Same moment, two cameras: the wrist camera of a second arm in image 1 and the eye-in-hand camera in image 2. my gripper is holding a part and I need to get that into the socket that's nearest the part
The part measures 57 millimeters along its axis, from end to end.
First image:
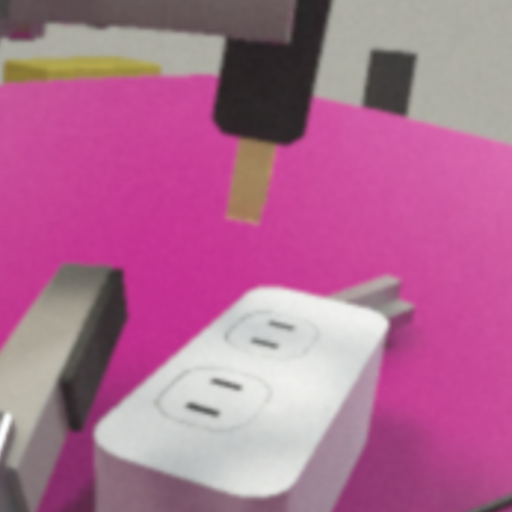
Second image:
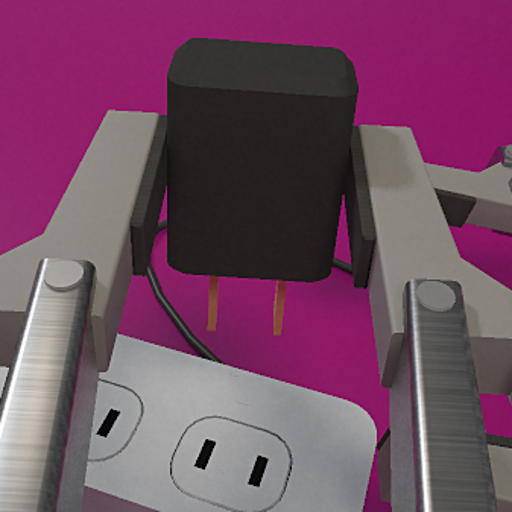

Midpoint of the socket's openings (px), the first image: (214, 396)
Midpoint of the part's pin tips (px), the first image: (246, 210)
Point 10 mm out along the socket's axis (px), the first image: (218, 355)
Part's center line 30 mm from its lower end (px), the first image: (274, 57)
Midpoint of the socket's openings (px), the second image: (231, 462)
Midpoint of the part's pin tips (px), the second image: (244, 322)
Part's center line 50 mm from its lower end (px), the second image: (261, 94)
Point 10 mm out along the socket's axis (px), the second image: (232, 435)
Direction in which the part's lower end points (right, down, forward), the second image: [-0.07, 0.86, 0.50]
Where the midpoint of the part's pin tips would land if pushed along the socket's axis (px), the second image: (237, 451)
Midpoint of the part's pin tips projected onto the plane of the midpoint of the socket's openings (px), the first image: (227, 401)
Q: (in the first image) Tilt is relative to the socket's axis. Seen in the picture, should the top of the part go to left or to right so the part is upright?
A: left
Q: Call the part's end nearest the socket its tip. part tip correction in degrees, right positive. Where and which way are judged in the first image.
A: 3
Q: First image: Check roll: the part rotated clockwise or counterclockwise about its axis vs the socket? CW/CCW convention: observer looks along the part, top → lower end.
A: Counterclockwise
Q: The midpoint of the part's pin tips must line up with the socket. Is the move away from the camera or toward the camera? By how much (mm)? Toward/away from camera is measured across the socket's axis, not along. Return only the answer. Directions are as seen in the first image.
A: Away, 1.5 mm
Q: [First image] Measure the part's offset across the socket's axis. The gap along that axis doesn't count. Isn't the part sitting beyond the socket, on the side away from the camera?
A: No
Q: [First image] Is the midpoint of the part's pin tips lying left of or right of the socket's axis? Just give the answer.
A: Right
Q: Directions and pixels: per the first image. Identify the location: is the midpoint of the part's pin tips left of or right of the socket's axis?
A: Right
